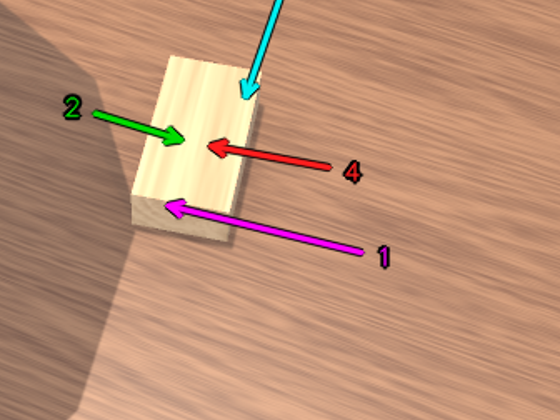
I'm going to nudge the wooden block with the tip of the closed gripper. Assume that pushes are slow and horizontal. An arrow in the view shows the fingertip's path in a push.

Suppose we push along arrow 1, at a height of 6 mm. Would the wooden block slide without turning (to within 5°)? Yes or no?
No
